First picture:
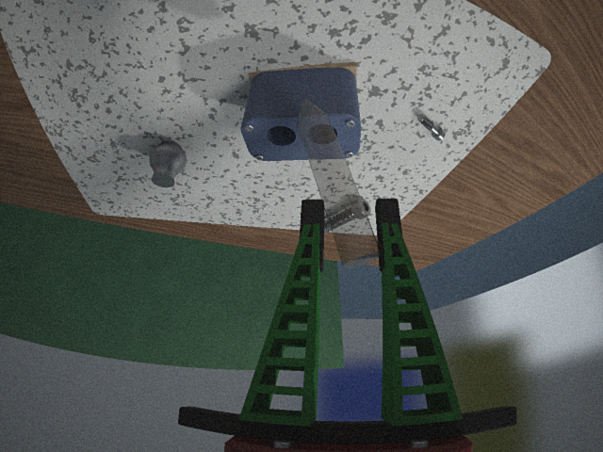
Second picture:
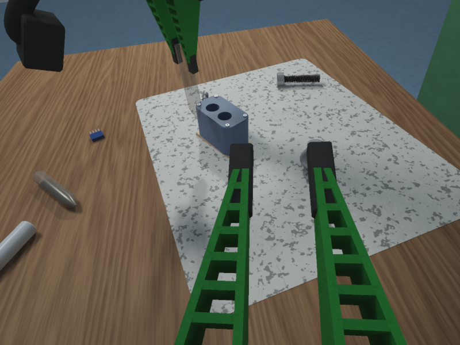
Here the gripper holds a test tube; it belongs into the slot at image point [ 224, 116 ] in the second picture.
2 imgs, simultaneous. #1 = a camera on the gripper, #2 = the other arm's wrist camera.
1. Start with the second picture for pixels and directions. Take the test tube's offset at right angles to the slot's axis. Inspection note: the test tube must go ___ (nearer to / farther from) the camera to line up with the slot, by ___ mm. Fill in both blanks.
Farther from, 1.6 mm

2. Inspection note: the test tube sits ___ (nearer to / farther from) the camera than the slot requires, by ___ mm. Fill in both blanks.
Nearer to, 1.6 mm

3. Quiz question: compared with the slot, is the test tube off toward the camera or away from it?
Toward it

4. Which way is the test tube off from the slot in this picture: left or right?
left

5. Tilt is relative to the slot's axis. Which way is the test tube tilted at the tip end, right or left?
Right

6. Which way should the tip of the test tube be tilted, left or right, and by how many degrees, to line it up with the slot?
Left, 5 degrees

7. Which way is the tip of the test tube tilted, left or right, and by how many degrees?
Right, 5 degrees

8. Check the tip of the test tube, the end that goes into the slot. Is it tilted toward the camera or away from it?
Toward the camera

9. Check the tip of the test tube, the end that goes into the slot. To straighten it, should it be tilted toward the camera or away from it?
Away from it
